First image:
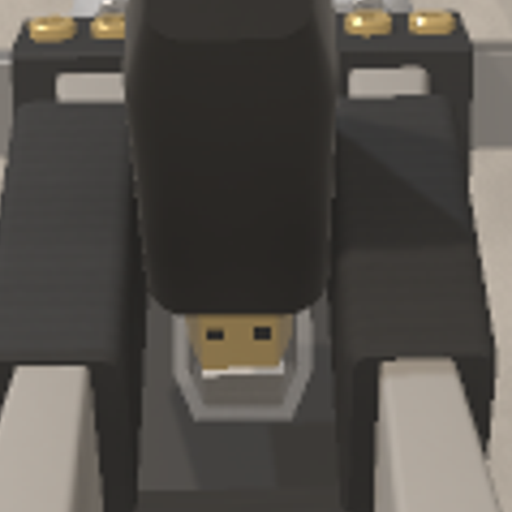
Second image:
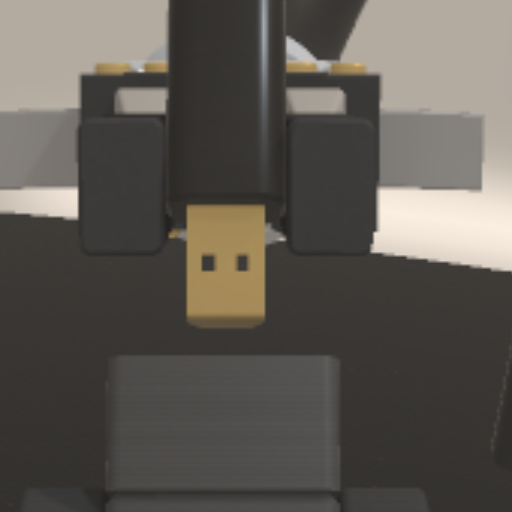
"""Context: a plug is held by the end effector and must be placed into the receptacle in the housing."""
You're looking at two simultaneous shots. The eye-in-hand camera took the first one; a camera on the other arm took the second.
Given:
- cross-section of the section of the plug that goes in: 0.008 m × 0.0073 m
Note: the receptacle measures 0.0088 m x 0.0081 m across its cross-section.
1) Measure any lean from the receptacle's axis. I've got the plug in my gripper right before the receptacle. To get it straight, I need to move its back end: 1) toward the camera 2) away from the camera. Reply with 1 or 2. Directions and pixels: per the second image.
2
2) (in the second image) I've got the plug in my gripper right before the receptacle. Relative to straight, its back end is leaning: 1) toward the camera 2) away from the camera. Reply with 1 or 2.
1
